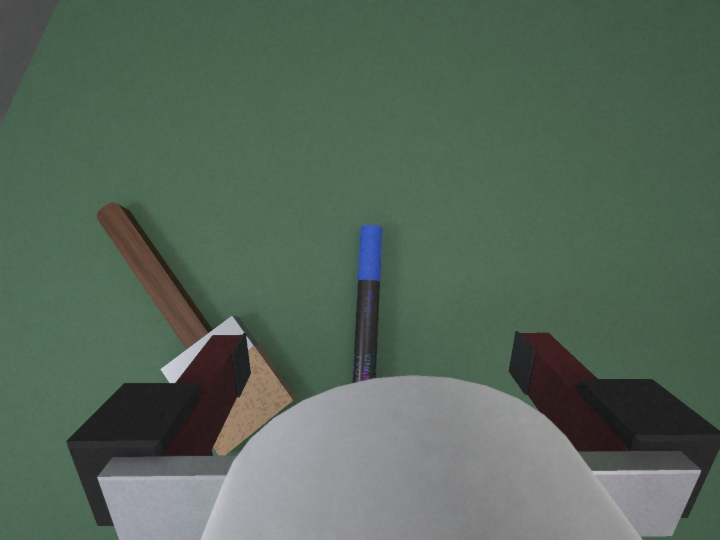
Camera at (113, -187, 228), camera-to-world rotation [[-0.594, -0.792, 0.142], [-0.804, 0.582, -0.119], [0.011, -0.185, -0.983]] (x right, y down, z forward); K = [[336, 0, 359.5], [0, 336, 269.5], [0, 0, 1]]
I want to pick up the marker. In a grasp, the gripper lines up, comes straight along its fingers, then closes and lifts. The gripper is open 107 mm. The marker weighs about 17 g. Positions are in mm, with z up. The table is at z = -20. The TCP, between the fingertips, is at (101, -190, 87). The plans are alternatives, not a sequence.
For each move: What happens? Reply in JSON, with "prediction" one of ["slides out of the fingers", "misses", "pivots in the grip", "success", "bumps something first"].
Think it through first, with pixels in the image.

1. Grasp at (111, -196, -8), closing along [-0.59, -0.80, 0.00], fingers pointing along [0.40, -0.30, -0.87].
Open fingertips: (291, 327) and (445, 327)
Their height above the table: 12 mm
Way in: clear.
The fingers overlap it by 11 mm from their tips.
Width at the pads: 15 mm
Once gripped, the pads press on it head-on.
Weight: about 17 g
Center of mass: (366, 323)
The pads can hold that.
Answer: {"prediction": "success"}

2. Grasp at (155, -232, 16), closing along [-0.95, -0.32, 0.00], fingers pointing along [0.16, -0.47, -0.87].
Open fingertips: (307, 193) and (442, 285)
Their height above the table: 36 mm
Way in: clear.
Between the pads: nothing. They close 18 mm short of it.
Answer: {"prediction": "misses"}

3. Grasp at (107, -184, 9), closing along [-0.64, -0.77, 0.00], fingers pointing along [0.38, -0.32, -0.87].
Open fingertips: (275, 338) and (442, 348)
Their height above the table: 29 mm
Way in: clear.
Between the pads: nothing. They close 9 mm short of it.
Answer: {"prediction": "misses"}
